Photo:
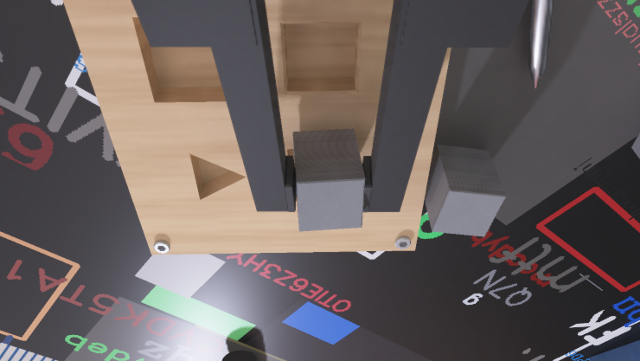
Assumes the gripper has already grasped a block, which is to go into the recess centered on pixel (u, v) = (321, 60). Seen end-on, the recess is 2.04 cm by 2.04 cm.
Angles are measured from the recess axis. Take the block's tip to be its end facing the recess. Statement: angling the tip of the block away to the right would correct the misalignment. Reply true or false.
true
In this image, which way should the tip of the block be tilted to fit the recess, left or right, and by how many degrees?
Right, 4 degrees
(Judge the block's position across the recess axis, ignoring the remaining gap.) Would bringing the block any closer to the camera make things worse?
No
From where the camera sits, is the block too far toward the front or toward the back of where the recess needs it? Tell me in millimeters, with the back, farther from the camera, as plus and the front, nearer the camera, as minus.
+31.2 mm
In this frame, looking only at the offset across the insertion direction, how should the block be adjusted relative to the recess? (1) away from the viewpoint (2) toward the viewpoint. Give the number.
2
